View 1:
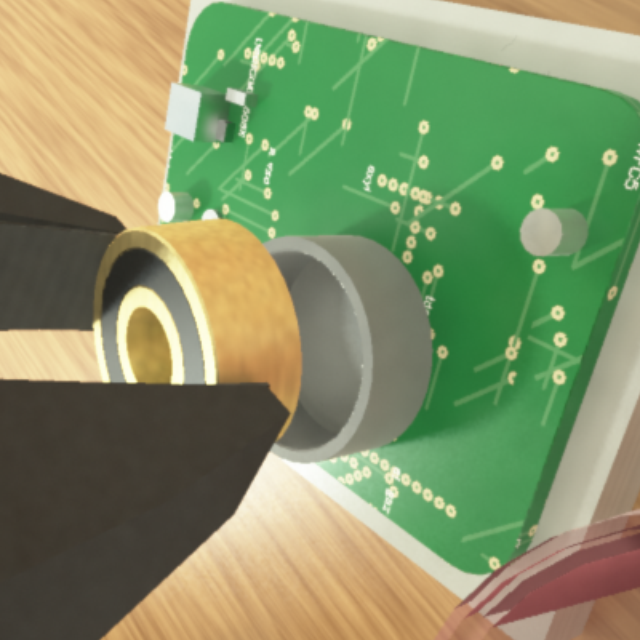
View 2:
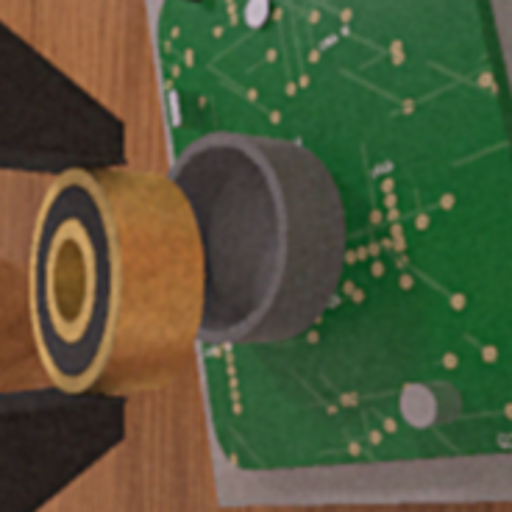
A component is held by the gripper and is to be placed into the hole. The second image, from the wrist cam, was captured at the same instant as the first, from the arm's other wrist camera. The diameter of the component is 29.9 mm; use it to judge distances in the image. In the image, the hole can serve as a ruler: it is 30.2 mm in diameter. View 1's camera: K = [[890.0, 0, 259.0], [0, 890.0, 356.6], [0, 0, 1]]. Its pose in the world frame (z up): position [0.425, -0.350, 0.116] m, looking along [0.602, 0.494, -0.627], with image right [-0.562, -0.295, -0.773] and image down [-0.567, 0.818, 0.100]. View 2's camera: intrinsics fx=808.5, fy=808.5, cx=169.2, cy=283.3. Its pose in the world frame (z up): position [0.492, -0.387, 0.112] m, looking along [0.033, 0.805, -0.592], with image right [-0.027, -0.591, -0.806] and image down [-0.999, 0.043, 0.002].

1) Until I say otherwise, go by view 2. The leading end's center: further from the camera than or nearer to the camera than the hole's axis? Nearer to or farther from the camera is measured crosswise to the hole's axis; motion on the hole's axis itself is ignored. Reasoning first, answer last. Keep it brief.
View 2: leading end at (146, 281), hole at (212, 238)
View 1: leading end at (228, 337), hole at (289, 351)
Let g be the gap along the axis, d the offset away from view 2's camera, and s the offset downward in view 2
s ≈ 6.6 mm
In view 2 it looks 8.9 mm out along the axis: 0.77 g + 0.63 d - 0.02 s = 8.9
In view 1 it looks -2.8 mm across the axis (down is positive): 0.72 d + 0.69 s = -2.8
Solving: g = 20.1 mm, d = -10.2 mm
Final answer: Nearer
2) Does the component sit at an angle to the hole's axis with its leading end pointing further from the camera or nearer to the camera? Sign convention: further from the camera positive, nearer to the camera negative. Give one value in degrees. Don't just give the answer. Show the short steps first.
If it were straight, the component would be seen about 55° from end-on
It's seen about 62° from end-on
Its back end leans 62 - 55 = 7° further from the camera, so its leading end points nearer to the camera
Final answer: -7
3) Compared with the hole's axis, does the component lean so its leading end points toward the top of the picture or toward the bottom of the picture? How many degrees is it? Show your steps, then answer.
Leading end at (146, 281)
10 mm back along its center line: (79, 280)
If it were straight, that would be at (83, 281)
The difference has a component of 0.4 px toward the top of the picture
At about 7.58 px/mm, that's 0.4 / 7.58 = 0.1 mm
Its back end leans asin(0.1 / 10) = 1° that way, so its leading end points toward the bottom of the picture
Final answer: 1 degree down
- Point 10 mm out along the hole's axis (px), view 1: (237, 357)
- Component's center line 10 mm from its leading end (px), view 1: (159, 350)
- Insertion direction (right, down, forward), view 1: [0.77, -0.10, 0.63]
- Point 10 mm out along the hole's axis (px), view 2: (162, 236)
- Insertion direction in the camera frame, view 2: [0.81, 0.00, 0.59]
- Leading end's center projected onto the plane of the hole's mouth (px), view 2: (253, 281)
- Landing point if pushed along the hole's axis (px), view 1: (341, 324)
